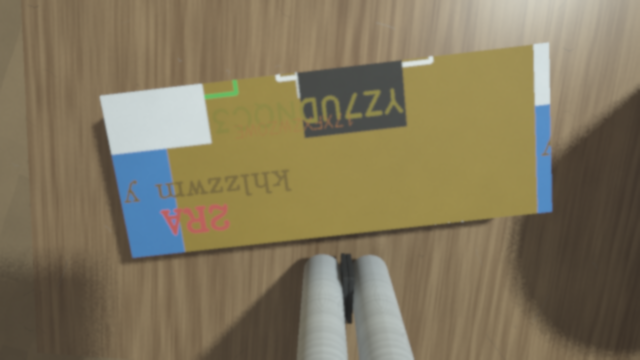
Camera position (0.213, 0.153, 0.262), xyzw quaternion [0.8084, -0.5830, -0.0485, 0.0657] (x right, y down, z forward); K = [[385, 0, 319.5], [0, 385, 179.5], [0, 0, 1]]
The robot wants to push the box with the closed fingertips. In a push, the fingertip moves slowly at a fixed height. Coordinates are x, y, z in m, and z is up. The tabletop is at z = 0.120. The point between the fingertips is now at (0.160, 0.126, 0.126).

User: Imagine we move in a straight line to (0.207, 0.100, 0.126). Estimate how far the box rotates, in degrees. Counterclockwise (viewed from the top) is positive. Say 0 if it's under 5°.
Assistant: 15
